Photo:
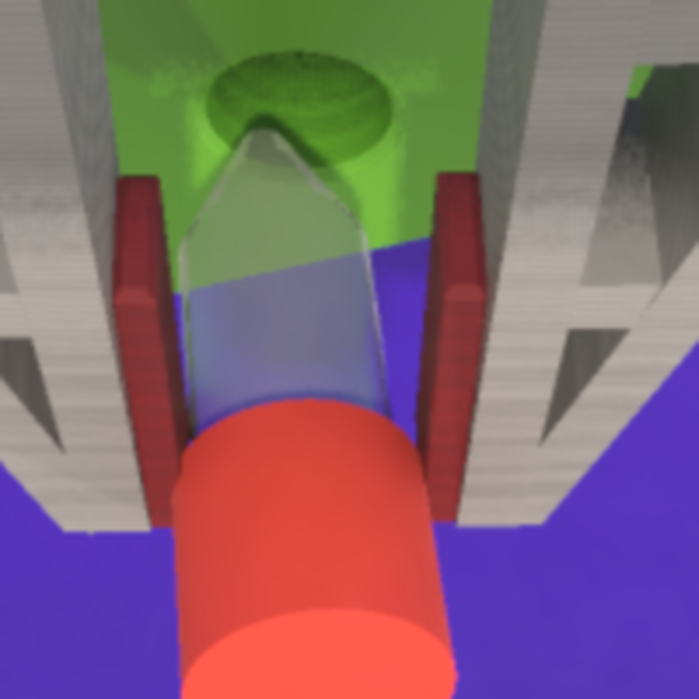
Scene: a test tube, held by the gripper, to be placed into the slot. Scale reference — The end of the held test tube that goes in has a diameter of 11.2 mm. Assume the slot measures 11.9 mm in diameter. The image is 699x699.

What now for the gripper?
Tilt the test tube's back end 6° left and 13° to the far side, pivoting on its tip. Move the test tube 2 mm right. Then slide it straight in.
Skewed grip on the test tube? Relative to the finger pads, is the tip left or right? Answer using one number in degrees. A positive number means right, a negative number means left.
-4
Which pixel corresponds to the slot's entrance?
(298, 120)
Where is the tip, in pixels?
(262, 147)
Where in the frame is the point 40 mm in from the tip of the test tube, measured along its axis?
(318, 678)
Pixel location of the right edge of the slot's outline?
(392, 125)
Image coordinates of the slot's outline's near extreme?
(302, 59)
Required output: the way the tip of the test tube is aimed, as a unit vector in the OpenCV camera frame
[-0.10, -0.76, 0.64]
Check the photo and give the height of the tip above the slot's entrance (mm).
2 mm
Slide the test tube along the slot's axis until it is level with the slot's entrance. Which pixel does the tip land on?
(263, 123)
